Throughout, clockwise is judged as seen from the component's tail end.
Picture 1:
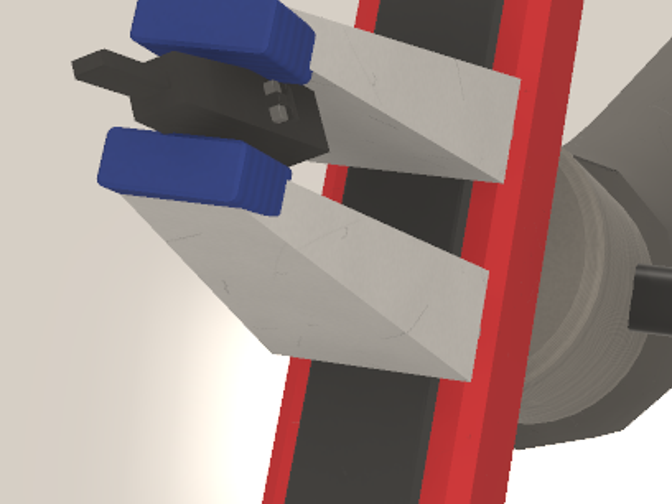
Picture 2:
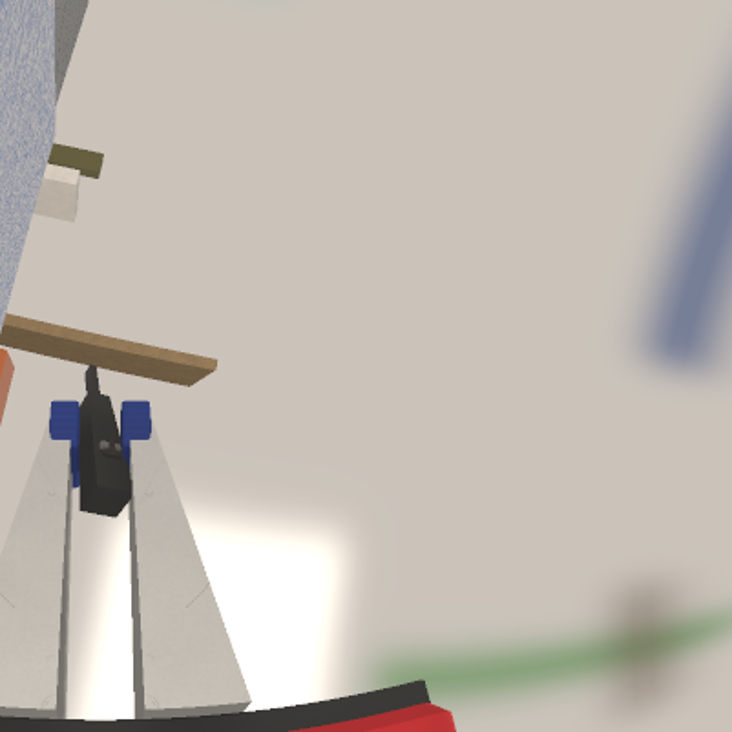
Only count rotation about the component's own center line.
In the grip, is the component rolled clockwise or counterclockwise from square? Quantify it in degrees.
25° clockwise
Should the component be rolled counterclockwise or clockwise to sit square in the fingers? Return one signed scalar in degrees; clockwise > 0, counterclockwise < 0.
-25
